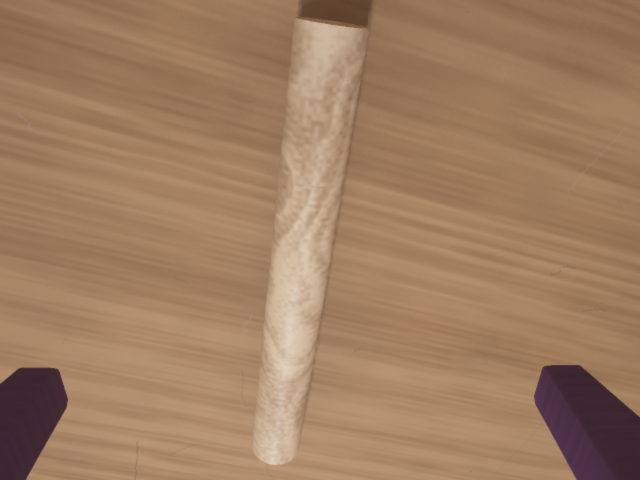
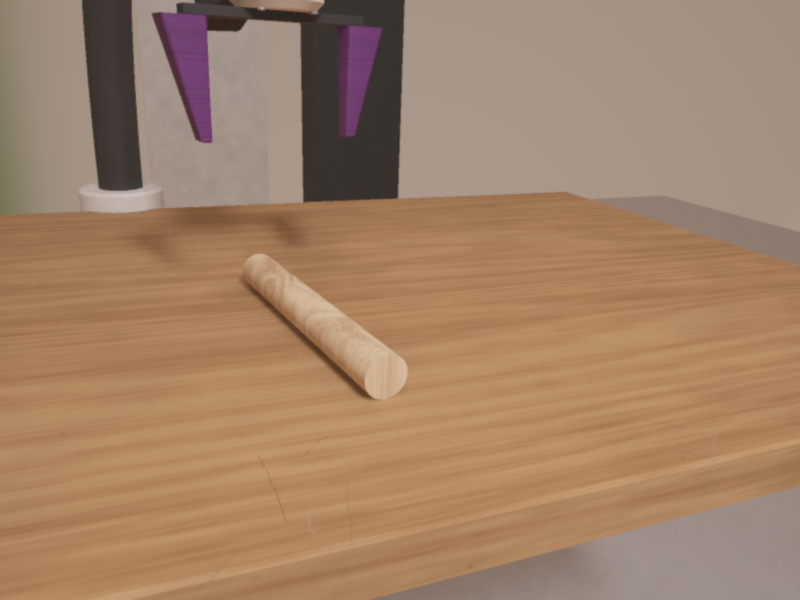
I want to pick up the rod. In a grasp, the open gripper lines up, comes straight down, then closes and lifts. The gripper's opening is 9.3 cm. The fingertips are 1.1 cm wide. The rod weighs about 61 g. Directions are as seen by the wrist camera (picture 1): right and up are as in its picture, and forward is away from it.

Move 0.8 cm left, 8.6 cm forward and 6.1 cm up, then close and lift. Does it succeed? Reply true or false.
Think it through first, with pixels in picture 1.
Open fingertips: (165, 150) and (413, 153)
Their height above the table: 1.2 cm
Way in: clear.
The fingers overlap it by 1.3 cm from their tips.
Width at the pads: 2.5 cm
Once gripped, the pads press on it head-on.
Weight: about 61 g
Center of mass: (297, 280), 5.8 cm horizontally from the middle of where it's gripped
The pads can hold that.
Answer: true

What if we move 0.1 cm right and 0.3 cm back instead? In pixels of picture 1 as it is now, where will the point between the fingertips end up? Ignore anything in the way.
(309, 388)

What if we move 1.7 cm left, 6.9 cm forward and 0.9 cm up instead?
(262, 297)
